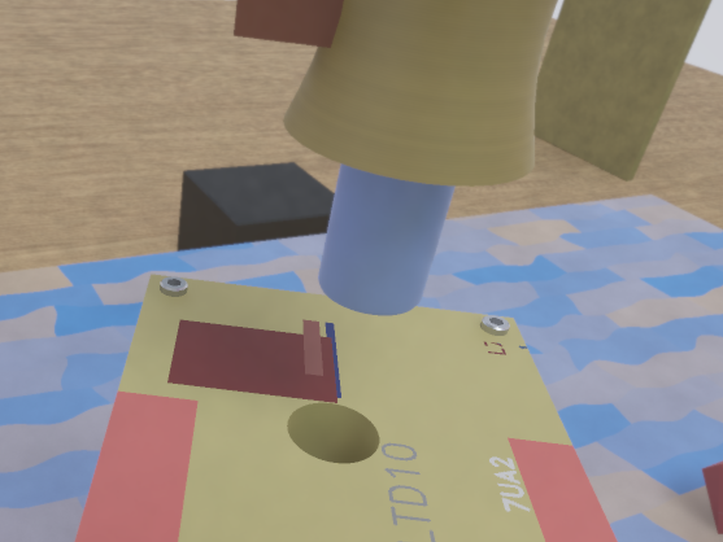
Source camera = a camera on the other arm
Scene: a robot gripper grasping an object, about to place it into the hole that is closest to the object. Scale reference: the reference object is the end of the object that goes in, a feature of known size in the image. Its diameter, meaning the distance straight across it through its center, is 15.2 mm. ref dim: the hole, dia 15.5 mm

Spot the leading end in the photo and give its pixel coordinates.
[368, 289]
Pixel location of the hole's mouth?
[333, 431]
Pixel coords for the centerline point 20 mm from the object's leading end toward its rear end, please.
[402, 155]
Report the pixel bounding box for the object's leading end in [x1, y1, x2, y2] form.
[319, 265, 418, 315]
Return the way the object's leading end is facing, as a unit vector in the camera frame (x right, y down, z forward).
[-0.10, 0.80, 0.60]
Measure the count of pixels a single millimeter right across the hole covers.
6.1
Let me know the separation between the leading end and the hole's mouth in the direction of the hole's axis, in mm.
27
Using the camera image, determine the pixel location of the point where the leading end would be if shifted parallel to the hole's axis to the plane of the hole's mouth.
[333, 431]
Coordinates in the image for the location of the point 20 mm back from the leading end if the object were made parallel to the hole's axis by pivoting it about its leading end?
[402, 155]
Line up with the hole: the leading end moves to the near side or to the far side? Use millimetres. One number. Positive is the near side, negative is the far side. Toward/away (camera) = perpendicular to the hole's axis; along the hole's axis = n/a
0
